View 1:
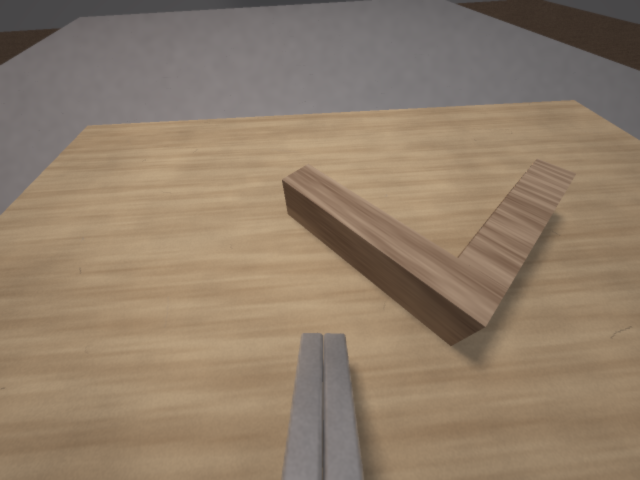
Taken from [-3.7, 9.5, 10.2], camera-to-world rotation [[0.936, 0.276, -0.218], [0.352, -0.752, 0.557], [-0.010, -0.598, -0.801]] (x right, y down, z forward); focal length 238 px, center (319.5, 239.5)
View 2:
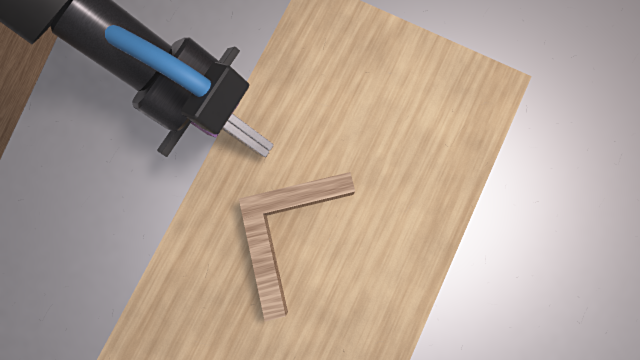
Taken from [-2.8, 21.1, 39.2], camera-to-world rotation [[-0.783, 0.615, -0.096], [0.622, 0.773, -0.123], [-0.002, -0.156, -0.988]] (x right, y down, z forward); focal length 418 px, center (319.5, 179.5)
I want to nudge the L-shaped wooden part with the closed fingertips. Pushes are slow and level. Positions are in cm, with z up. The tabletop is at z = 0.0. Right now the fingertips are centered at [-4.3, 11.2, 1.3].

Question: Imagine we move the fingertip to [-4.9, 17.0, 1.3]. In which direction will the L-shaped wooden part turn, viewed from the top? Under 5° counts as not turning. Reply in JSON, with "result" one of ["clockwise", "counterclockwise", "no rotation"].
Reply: {"result": "clockwise"}

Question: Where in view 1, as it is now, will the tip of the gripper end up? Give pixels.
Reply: [352, 224]
